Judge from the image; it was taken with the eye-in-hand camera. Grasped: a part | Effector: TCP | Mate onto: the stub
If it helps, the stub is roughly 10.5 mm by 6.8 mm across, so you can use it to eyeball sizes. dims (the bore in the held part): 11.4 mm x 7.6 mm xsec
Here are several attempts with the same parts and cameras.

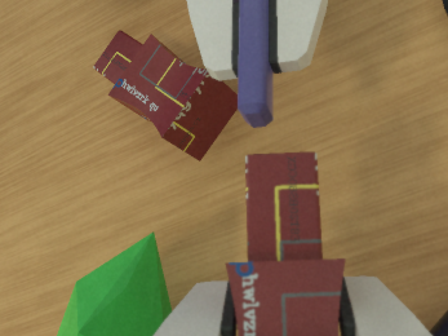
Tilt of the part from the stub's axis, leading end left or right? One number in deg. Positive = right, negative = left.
-2
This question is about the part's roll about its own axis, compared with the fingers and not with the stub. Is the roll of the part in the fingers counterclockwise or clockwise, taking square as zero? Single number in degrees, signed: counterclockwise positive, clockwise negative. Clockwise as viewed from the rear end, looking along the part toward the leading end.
0
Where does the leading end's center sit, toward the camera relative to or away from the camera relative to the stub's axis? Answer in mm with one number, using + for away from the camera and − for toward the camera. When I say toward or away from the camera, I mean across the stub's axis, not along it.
-2
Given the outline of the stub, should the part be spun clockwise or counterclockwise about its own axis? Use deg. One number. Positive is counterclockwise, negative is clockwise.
11
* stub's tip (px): x=255, y=120
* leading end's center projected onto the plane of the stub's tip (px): x=280, y=117
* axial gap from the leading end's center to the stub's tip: 12 mm

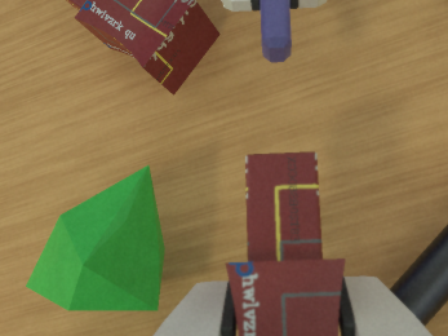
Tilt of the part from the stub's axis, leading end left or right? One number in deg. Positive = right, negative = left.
0
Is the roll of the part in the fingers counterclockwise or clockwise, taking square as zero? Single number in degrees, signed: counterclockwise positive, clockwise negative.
0
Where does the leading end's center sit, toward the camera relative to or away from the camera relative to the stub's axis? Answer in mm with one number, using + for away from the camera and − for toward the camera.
0
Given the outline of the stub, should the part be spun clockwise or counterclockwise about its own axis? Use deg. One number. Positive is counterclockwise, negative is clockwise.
0
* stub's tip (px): x=276, y=55
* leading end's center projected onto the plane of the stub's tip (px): x=276, y=55
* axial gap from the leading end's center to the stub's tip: 26 mm

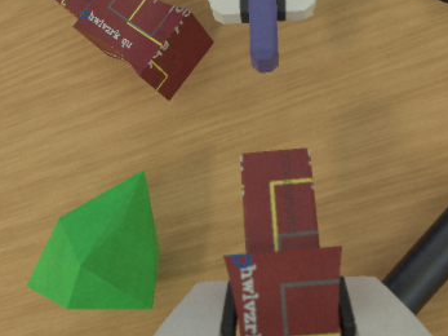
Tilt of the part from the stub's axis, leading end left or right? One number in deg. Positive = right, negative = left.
-2
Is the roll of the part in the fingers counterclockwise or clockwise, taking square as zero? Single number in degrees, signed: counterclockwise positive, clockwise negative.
1
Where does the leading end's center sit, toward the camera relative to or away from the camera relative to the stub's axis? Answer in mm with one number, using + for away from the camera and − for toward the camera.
-4
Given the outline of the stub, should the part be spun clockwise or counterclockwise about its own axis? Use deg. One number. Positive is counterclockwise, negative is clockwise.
-1
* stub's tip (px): x=265, y=66
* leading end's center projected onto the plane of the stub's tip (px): x=272, y=58
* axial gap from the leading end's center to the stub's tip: 26 mm

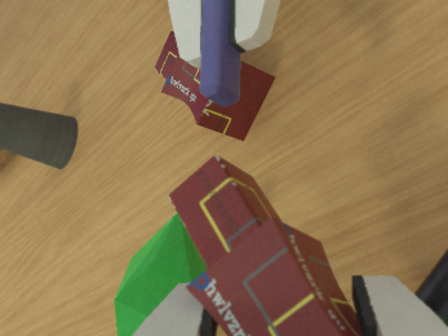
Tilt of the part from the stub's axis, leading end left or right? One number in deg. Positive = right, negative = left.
-28
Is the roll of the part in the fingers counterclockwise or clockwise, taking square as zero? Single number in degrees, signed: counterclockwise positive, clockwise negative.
26
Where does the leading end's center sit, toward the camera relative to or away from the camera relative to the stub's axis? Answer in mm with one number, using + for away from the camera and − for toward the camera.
-2
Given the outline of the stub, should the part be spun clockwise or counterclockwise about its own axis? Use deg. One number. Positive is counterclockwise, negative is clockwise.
8
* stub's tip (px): x=219, y=100
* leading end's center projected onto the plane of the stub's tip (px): x=214, y=97
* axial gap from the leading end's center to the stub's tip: 22 mm

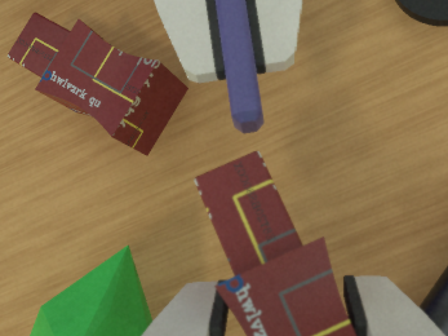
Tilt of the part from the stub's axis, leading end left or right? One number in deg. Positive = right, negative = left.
-16
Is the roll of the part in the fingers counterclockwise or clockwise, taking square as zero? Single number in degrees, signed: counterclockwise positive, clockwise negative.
0
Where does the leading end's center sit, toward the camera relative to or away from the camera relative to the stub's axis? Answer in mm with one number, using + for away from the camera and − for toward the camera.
3
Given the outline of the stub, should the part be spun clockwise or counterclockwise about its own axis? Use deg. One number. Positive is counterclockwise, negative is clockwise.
0
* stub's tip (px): x=249, y=127
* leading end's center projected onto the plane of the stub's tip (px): x=225, y=134
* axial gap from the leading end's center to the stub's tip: 9 mm

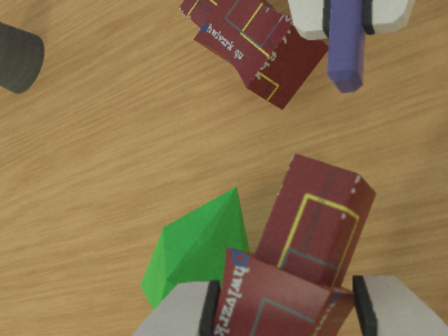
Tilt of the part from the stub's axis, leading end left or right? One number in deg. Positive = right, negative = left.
18
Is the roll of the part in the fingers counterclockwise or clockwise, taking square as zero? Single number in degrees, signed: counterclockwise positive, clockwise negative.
21
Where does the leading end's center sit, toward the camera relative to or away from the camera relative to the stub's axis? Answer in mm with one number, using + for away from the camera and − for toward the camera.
-3
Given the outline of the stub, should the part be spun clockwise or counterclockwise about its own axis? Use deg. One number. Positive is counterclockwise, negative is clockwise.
-1
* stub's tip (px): x=345, y=86
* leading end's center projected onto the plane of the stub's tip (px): x=342, y=81
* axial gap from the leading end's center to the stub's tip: 20 mm

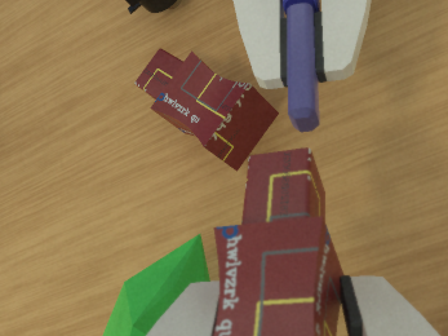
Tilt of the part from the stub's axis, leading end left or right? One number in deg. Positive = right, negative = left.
3
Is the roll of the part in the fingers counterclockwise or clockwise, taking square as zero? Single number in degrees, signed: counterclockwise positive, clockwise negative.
13
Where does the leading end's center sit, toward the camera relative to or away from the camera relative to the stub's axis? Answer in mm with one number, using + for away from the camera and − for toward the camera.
2
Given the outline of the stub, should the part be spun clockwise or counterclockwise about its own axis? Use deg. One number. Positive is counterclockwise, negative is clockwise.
-2
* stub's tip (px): x=304, y=124
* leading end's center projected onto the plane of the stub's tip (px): x=288, y=128
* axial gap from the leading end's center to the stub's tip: 13 mm

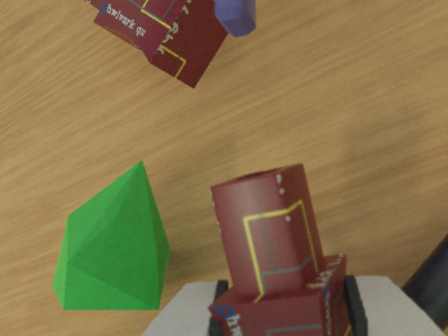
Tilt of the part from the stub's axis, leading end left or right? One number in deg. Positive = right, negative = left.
-12
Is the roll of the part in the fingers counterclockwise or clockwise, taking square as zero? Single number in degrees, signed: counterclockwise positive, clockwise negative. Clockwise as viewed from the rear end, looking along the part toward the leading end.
18
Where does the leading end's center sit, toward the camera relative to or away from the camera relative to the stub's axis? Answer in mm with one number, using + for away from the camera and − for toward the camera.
4
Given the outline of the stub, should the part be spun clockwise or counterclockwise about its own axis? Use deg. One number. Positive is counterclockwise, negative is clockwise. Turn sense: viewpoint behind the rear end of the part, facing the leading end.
-5
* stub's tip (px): x=236, y=27
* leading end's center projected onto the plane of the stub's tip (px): x=254, y=38
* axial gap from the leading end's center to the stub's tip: 30 mm
